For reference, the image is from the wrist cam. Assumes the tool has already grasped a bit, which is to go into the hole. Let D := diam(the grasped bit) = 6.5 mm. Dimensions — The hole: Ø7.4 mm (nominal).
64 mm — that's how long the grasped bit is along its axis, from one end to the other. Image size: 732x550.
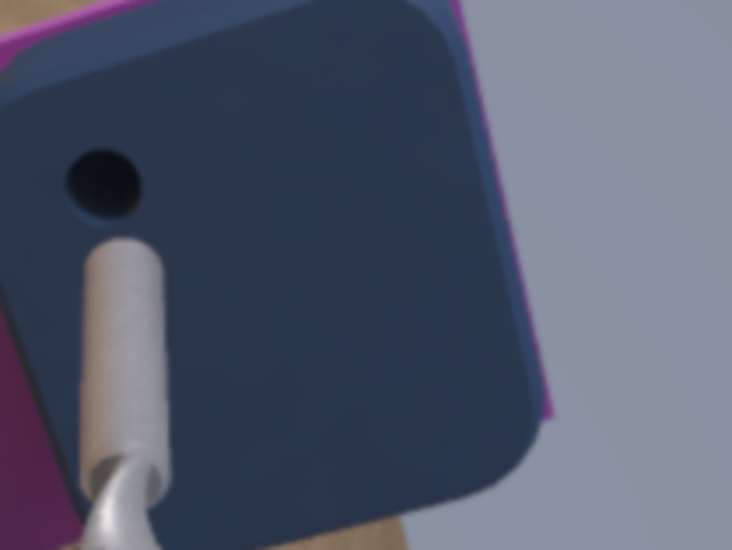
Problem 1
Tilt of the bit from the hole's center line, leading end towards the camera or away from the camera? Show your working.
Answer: If it were straight, the bit would be seen about 19° from end-on
It's seen about 31° from end-on
Its tail end leans 31 - 19 = 12° away from the camera, so its leading end points towards the camera
Final answer: Towards

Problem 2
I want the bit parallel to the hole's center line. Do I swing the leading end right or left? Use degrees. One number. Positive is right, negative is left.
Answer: 8

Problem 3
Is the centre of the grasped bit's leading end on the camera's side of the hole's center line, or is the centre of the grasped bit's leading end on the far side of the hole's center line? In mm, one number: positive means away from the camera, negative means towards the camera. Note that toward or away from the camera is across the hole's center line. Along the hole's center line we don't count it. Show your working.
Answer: Leading end at [123, 270], hole at [103, 187]
Gap along the axis ≈ 27.2 mm
Pushed straight in, it lands at [144, 178]
Its miss has a component of 19.4 px towards the camera
Scale that way ≈ 10.51 px/mm
Offset = 19.4 / 10.51 = 1.8 mm
Final answer: -1.8
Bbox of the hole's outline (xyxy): [64, 148, 142, 225]
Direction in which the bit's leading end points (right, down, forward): [0.00, -0.70, 0.72]
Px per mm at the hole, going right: 10.6
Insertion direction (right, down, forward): [0.08, -0.51, 0.86]
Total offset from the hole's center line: 4.0 mm
